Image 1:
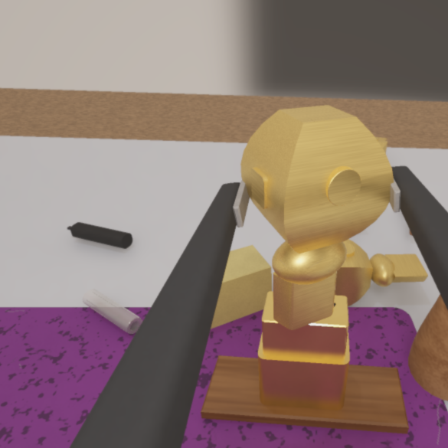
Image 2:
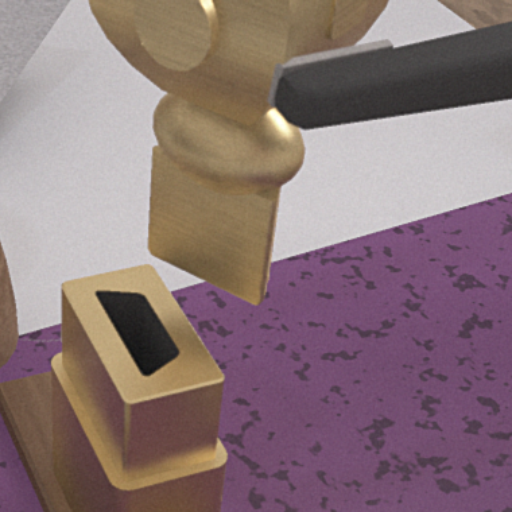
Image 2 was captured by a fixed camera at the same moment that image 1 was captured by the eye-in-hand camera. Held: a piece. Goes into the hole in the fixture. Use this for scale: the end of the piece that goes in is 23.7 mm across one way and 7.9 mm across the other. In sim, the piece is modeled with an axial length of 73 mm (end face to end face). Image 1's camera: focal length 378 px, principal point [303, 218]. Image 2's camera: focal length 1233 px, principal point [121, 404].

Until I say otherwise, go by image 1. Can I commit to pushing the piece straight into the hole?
Not yet. Twist the piece 31.3° clockwise, as seen from its top. Move the piece 0.6 mm left and 13.8 mm to the far side. Then push it straight in.
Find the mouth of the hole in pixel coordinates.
[306, 307]
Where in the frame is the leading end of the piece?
[307, 316]
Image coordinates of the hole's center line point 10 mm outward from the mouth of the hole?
[307, 288]
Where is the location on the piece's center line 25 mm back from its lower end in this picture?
[310, 259]
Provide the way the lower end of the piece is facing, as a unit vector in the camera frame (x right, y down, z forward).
[-0.03, 0.87, 0.49]
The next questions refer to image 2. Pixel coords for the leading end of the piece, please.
[214, 269]
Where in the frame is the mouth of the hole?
[139, 327]
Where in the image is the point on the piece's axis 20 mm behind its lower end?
[224, 168]
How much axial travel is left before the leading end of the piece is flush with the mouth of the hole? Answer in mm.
8.5 mm
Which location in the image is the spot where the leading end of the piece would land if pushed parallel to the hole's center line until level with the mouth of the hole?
[210, 308]
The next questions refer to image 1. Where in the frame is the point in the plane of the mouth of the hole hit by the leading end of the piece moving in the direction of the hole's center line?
[306, 333]
